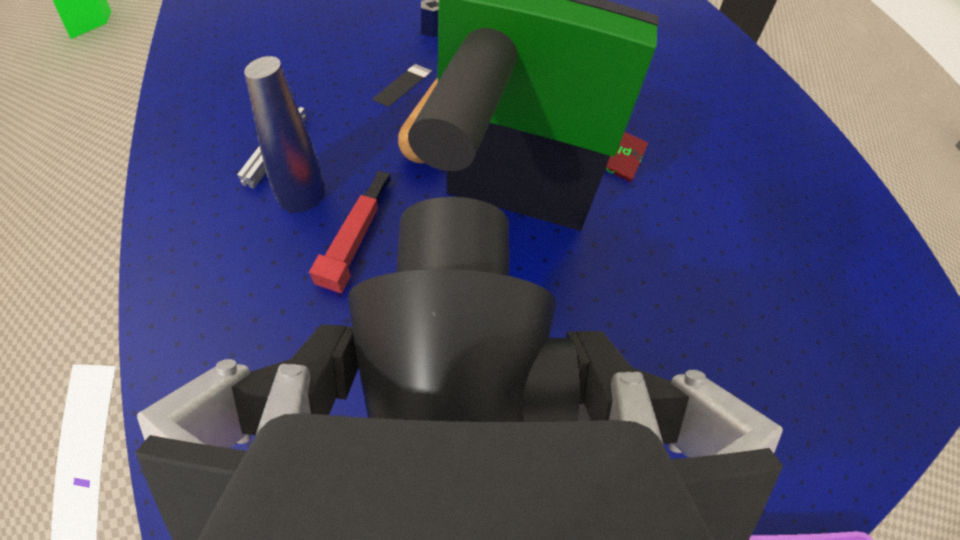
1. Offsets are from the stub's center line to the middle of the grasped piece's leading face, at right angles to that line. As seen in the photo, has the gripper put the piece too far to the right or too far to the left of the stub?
It has put it too far to the right.
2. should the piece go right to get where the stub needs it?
no
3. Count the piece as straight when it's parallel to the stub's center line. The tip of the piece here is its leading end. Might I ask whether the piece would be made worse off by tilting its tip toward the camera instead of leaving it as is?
Yes
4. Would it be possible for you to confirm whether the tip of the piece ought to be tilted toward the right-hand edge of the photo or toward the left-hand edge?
It ought to be tilted toward the right-hand edge.
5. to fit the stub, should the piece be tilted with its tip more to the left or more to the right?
right
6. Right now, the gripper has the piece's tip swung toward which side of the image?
Left
